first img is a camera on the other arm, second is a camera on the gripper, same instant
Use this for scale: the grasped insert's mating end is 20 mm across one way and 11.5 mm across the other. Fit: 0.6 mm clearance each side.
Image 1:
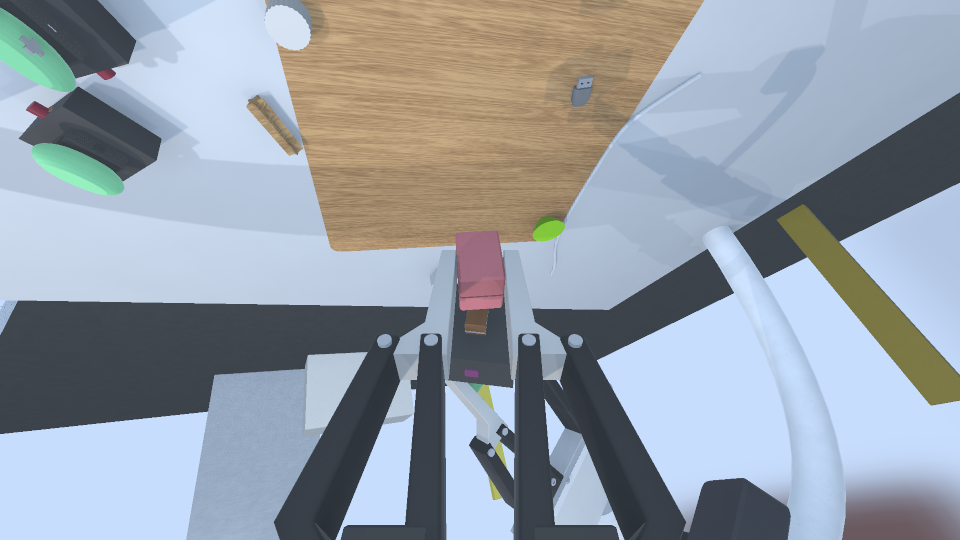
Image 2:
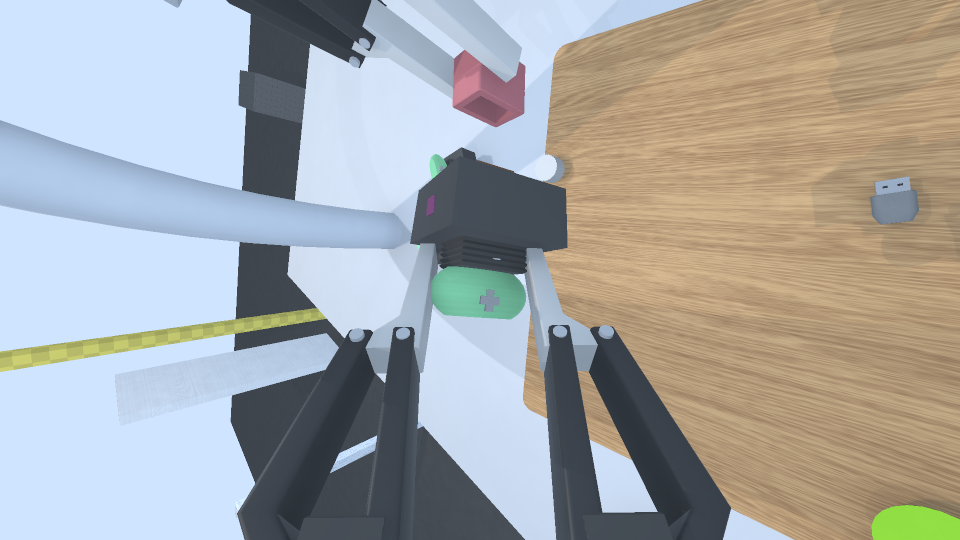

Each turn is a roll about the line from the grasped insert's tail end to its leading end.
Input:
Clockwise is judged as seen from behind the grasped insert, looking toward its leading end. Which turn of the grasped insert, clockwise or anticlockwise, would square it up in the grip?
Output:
anticlockwise
